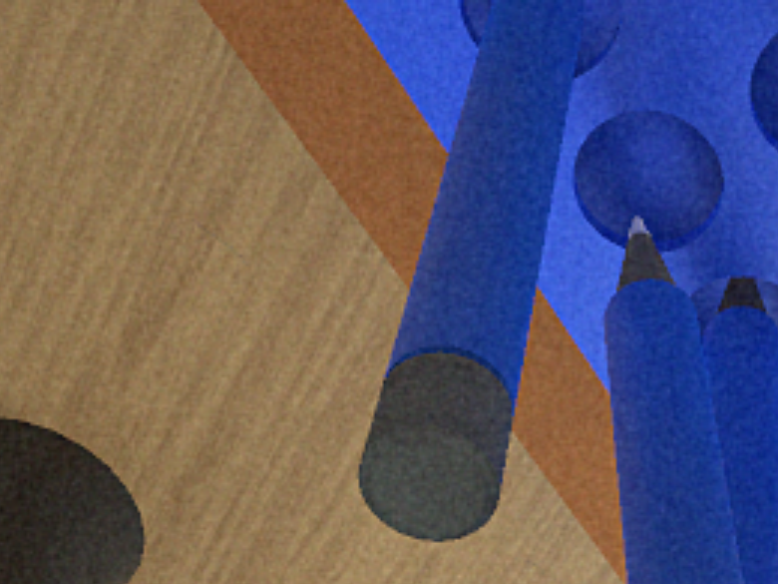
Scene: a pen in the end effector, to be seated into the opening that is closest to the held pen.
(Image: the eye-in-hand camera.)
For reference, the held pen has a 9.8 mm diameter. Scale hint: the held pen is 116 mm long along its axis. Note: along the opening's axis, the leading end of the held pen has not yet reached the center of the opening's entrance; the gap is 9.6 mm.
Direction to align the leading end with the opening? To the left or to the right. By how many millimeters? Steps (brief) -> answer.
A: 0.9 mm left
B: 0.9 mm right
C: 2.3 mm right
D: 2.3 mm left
Leading end at [637, 220], opening at [648, 183]
Gap along the axis ≈ 9.6 mm
Pushed straight in, it lands at [640, 183]
Its miss has a component of 7.8 px to the left
Scale that way ≈ 8.57 px/mm
Offset = 7.8 / 8.57 = 0.9 mm
Answer: B
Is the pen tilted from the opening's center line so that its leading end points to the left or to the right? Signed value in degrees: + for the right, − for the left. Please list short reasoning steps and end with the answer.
Leading end at [637, 220]
50 mm back along its center line: [670, 469]
If it were straight, that would be at [613, 470]
The difference has a component of 55.9 px to the right
At about 10.92 px/mm, that's 55.9 / 10.92 = 5.1 mm
Its rear end leans asin(5.1 / 50) = 6° that way, so its leading end points to the left
Answer: -6
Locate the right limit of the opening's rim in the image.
[723, 193]
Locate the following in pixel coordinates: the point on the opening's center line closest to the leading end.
[645, 221]
